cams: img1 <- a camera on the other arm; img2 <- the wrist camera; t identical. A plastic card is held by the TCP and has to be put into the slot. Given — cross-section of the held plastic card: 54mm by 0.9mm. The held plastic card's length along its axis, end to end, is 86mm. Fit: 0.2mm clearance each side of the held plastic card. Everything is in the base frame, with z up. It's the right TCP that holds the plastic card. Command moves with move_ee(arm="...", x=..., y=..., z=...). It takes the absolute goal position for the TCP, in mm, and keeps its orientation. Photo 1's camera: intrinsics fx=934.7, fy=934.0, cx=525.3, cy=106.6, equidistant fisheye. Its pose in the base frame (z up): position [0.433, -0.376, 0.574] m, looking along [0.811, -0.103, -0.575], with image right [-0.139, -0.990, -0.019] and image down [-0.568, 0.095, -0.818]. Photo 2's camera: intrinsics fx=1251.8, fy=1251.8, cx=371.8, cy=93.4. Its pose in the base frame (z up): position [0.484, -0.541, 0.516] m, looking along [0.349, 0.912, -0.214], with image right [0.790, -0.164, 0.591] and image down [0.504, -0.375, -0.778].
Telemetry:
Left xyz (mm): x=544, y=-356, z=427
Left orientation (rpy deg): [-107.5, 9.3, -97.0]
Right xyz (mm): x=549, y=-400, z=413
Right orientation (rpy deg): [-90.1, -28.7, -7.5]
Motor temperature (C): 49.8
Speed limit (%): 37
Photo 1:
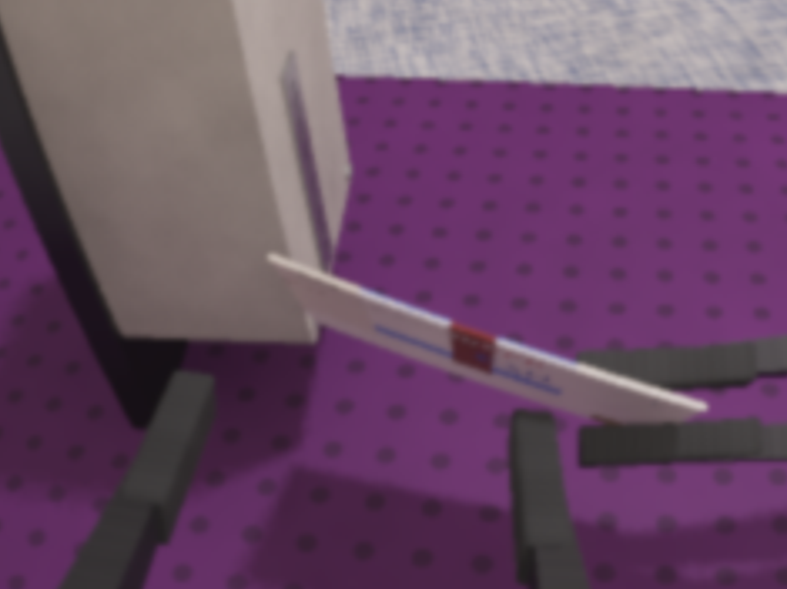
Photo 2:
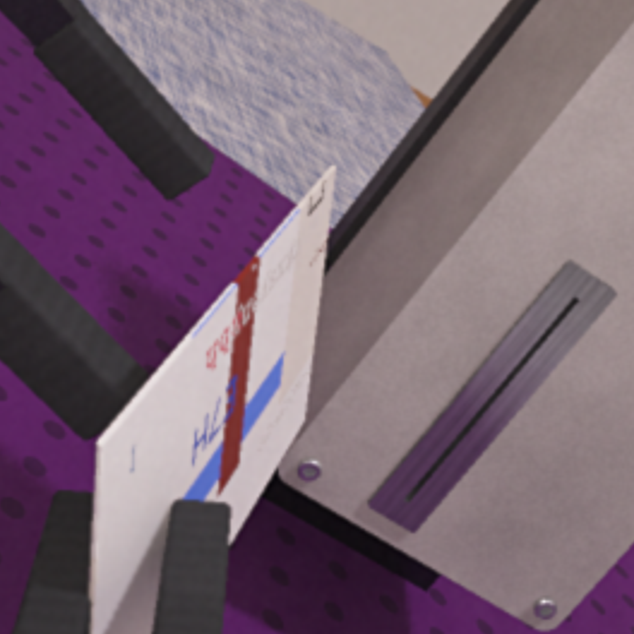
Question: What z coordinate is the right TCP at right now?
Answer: 413
